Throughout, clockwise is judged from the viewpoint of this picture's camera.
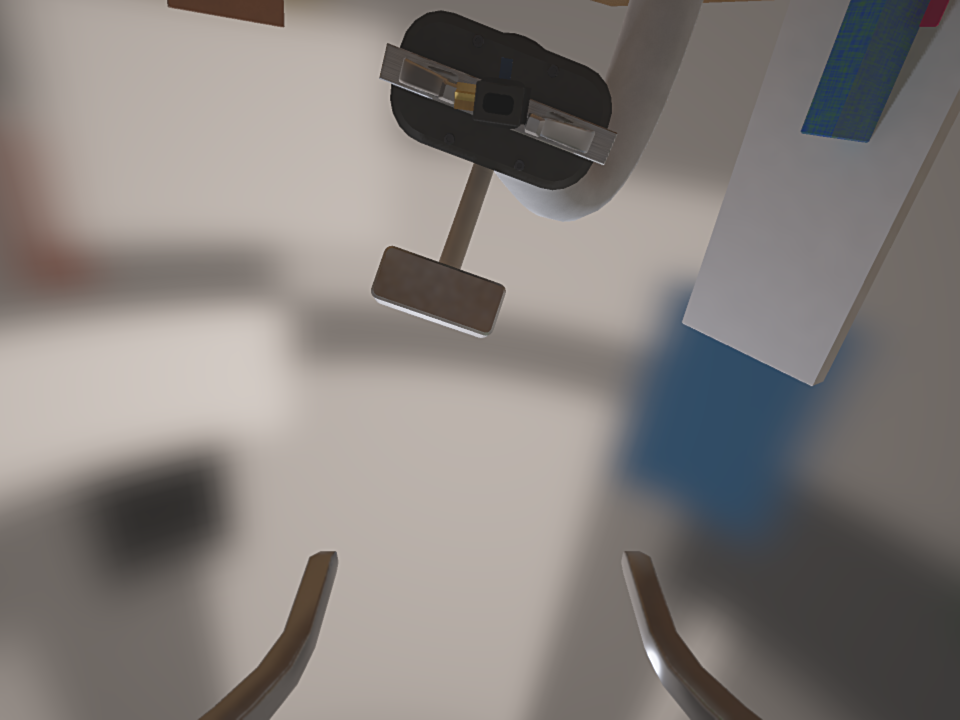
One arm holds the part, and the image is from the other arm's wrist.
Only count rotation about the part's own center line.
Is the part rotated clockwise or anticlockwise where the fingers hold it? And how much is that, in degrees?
12° anticlockwise
